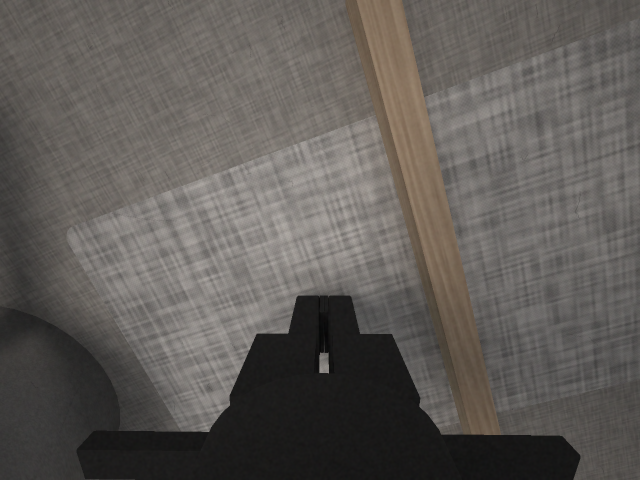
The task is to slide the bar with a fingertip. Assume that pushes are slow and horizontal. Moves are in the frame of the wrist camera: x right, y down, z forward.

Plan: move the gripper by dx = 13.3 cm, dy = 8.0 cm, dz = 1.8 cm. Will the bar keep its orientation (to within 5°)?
No.

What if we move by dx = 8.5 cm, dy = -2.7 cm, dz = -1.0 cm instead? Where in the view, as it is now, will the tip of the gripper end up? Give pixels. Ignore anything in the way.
[482, 269]
